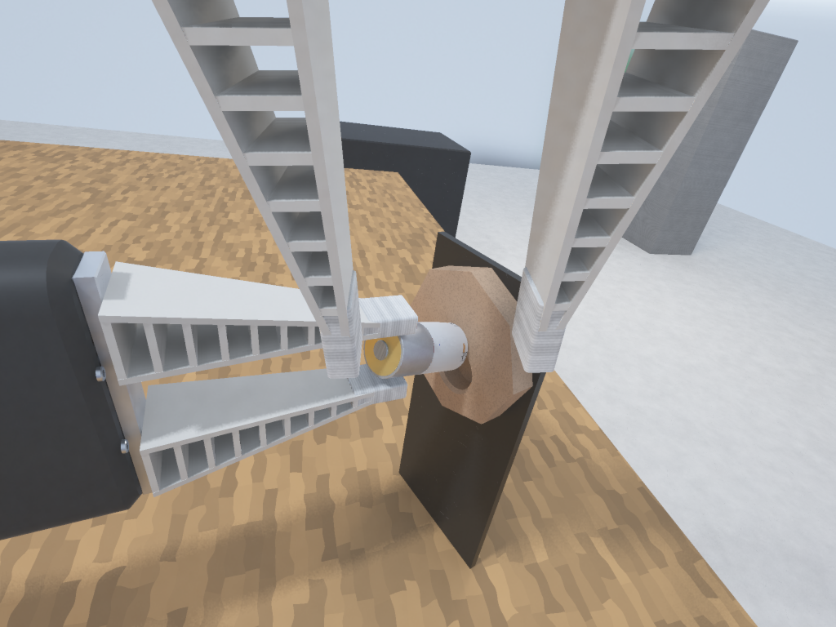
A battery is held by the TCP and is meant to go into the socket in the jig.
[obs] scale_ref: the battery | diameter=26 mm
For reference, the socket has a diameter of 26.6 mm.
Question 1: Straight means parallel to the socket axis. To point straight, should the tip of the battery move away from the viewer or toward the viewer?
toward
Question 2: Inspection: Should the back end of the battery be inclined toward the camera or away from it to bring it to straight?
The back end should be inclined 18° away from the camera.
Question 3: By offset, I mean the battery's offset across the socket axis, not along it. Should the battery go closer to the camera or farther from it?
Farther
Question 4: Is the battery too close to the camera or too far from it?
Too close
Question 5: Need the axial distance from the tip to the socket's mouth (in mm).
4
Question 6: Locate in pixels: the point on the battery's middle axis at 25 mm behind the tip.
(418, 348)
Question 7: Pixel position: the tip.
(448, 346)
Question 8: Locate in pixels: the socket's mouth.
(453, 367)
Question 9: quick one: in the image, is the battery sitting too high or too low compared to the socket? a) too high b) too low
a
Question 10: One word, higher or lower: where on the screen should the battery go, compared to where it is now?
lower
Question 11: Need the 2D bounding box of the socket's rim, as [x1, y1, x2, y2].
[439, 344, 469, 390]
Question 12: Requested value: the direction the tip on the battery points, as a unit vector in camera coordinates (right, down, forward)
[0.65, 0.01, 0.76]
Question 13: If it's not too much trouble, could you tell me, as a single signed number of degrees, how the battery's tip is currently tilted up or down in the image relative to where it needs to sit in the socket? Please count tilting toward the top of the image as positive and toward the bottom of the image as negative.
-8°
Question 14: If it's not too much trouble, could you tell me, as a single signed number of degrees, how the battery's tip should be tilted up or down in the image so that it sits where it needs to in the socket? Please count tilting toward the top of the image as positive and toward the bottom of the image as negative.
+8°
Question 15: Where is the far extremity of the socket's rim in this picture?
(440, 371)
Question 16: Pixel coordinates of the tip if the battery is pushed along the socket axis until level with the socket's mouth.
(454, 344)
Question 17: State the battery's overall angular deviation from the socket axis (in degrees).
20
